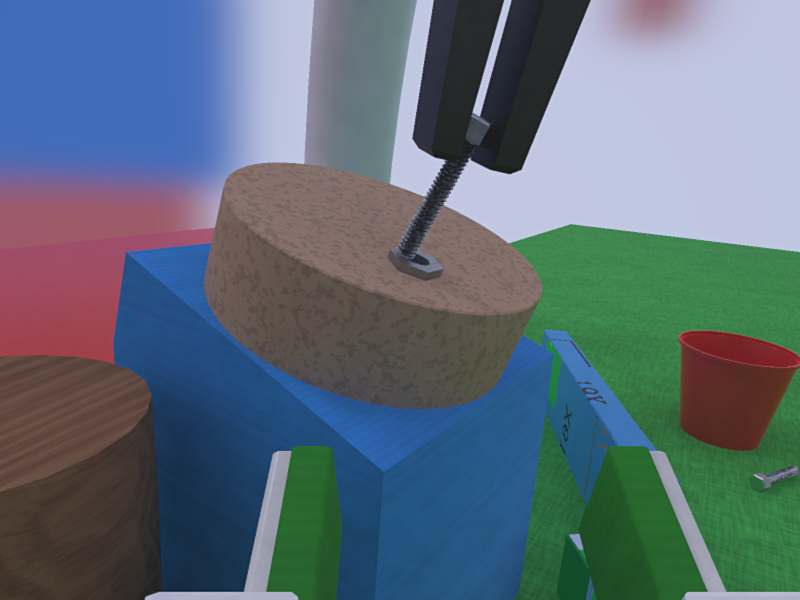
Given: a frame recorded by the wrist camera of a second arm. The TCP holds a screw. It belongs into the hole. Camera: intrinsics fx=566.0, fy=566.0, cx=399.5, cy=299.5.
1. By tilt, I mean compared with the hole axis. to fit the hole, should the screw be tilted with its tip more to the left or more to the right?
right
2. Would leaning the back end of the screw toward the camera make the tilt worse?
No
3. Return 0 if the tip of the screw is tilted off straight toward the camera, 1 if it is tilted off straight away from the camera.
0
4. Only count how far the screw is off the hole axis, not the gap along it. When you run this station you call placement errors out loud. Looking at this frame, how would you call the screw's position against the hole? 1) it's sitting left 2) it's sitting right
1
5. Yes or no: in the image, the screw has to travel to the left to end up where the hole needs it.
No
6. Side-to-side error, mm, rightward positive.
-3 mm
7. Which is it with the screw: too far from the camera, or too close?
Too close to the camera, 1 mm.
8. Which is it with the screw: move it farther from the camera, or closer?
Move it farther from the camera, 1 mm.
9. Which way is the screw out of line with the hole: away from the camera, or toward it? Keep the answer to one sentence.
It is out of line toward the camera.
